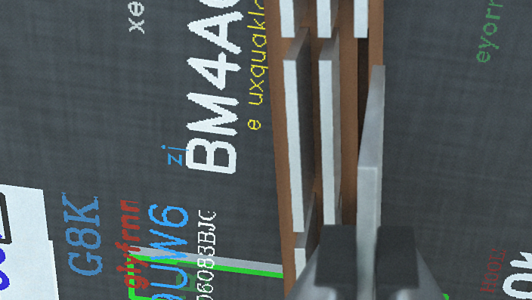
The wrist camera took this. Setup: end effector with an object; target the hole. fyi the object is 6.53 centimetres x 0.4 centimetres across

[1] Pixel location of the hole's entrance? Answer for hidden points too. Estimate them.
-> (362, 107)
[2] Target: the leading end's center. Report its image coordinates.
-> (376, 157)
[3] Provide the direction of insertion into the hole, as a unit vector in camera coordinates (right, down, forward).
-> [0.03, -0.44, 0.90]
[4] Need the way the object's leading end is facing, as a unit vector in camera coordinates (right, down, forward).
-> [0.07, -0.44, 0.89]
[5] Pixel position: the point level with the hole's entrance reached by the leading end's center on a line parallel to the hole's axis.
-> (376, 110)
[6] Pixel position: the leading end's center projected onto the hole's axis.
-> (360, 154)
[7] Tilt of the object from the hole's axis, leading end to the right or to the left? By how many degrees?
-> 2 degrees right
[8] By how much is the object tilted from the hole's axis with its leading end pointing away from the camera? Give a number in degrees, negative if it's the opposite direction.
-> 0
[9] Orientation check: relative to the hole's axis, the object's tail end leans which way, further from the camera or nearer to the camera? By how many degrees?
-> 0 degrees
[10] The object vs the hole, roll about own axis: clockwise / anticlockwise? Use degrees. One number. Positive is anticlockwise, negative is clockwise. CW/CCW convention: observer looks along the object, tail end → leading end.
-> -1
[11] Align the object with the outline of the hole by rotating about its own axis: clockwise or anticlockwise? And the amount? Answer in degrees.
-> 1 degree anticlockwise
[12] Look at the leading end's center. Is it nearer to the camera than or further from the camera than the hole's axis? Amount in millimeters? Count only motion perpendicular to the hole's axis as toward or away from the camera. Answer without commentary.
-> 1 mm further
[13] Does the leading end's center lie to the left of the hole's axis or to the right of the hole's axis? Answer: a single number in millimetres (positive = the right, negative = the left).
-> 5
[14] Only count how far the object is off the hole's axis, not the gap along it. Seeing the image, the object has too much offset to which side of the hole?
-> The right
